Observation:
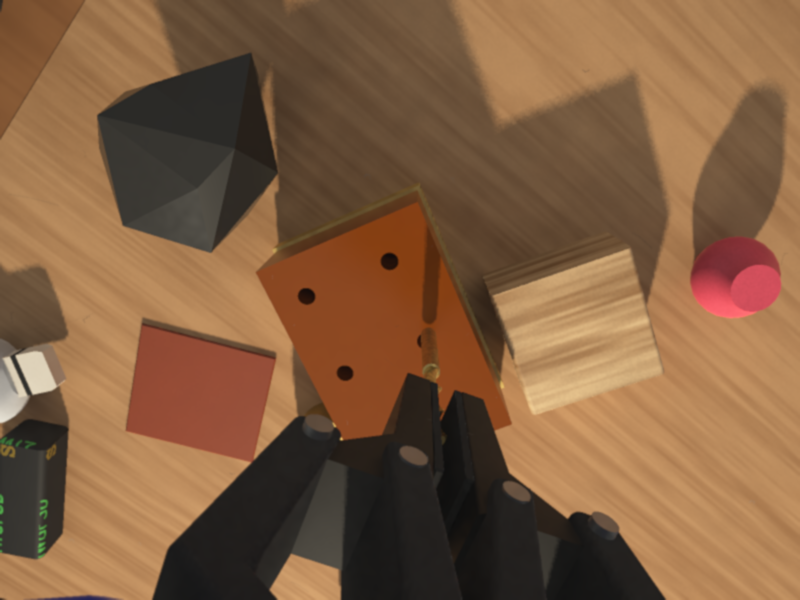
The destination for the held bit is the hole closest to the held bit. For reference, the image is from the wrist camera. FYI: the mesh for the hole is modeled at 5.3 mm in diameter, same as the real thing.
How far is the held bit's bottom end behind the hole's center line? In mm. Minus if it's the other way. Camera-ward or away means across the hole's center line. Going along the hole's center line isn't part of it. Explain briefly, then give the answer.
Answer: Leading end at x=428, y=334, hole at x=425, y=341
Gap along the axis ≈ 2.1 mm
Pushed straight in, it lands at x=428, y=331
Its miss has a component of 9.5 px toward the viewer
Scale that way ≈ 3.13 px/mm
Offset = 9.5 / 3.13 = 3.0 mm
So: -3.0

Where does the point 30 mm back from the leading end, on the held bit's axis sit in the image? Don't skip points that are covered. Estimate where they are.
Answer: x=431, y=375

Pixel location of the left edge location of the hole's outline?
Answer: x=416, y=341

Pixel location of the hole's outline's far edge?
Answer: x=426, y=349

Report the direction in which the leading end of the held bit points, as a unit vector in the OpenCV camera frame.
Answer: [0.02, -0.29, 0.96]

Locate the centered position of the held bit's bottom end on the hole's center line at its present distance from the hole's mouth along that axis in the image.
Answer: x=425, y=343
